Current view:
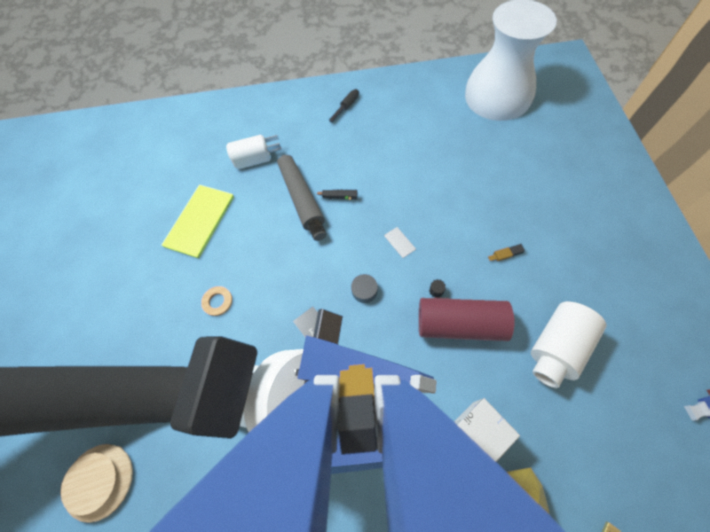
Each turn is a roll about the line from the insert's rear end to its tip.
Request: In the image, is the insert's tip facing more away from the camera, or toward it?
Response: Away
